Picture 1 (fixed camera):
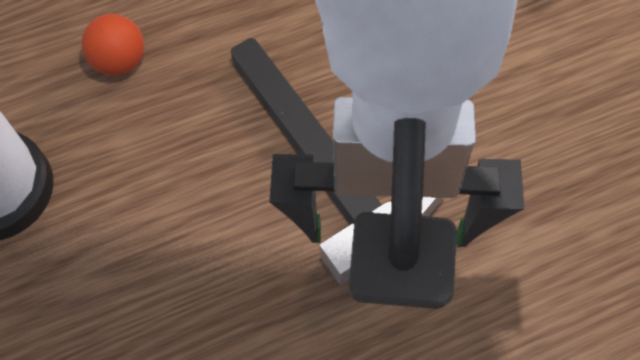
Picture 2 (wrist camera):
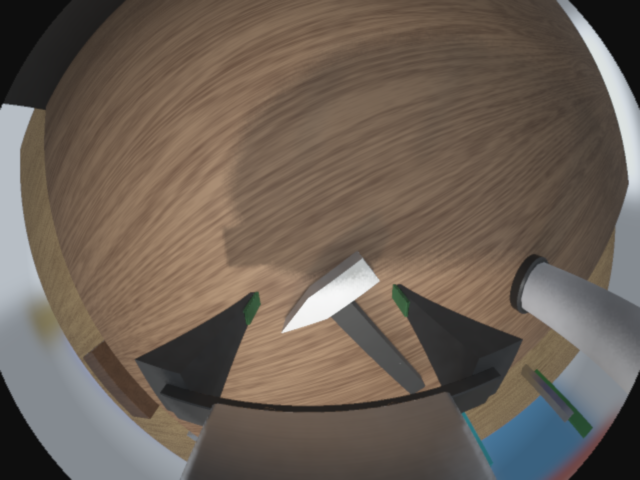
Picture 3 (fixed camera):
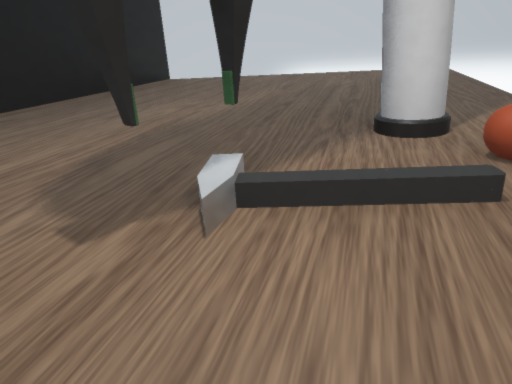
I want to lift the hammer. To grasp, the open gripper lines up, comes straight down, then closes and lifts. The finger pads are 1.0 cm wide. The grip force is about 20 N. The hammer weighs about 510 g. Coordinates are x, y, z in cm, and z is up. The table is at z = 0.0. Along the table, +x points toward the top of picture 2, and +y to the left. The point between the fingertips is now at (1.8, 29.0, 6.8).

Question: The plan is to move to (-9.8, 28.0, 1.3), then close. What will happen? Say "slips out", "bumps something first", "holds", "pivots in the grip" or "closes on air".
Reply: bumps something first

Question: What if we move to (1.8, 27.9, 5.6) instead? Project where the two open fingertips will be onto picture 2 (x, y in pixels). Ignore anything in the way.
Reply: (277, 291) and (399, 283)

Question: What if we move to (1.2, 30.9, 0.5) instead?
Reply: (258, 273) and (351, 269)

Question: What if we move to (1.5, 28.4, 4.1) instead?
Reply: (276, 286) and (388, 280)

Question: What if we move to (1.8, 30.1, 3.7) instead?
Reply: (256, 281) and (367, 276)

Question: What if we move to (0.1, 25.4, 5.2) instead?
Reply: (312, 309) and (423, 299)

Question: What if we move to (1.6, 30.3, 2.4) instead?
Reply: (259, 277) and (361, 272)

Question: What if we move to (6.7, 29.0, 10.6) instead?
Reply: (230, 237) and (425, 226)

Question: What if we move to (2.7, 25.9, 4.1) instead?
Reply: (306, 273) and (417, 265)
